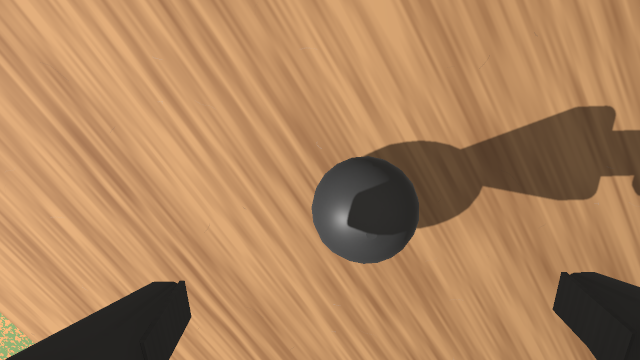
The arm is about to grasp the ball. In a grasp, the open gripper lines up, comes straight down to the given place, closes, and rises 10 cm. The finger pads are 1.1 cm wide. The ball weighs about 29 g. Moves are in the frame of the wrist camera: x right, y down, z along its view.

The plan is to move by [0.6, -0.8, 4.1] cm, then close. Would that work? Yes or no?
No

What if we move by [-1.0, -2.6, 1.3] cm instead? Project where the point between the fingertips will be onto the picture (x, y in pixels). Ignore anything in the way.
[328, 185]

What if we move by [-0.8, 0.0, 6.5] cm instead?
[329, 243]
